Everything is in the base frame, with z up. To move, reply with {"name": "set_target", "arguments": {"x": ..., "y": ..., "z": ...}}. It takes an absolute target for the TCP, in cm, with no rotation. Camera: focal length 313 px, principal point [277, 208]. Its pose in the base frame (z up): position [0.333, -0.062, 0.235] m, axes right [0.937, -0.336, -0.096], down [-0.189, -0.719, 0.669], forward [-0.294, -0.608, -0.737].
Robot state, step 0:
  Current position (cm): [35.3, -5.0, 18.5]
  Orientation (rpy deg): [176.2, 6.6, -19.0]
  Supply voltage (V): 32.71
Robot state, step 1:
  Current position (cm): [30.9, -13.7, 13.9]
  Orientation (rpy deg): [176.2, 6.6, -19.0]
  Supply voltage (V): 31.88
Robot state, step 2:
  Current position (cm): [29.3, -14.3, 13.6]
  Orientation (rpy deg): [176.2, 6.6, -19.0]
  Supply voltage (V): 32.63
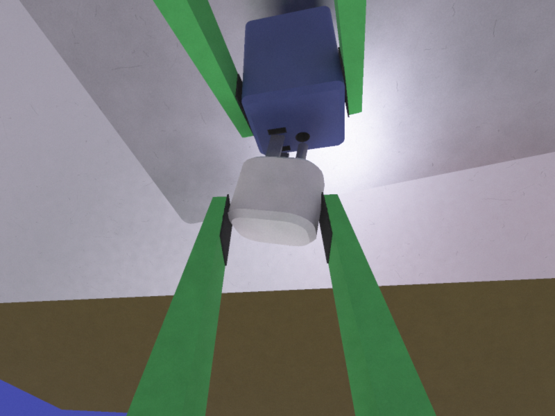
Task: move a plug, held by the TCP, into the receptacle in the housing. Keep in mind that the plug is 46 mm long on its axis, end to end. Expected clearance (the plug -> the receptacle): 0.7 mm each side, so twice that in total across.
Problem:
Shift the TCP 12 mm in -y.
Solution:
{"name": "set_target", "arguments": {"x": 29.3, "y": -15.5, "z": 13.6}}
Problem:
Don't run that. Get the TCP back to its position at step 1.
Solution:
{"name": "set_target", "arguments": {"x": 30.9, "y": -13.7, "z": 13.9}}
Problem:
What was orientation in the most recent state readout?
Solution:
[176.2, 6.6, -19.0]
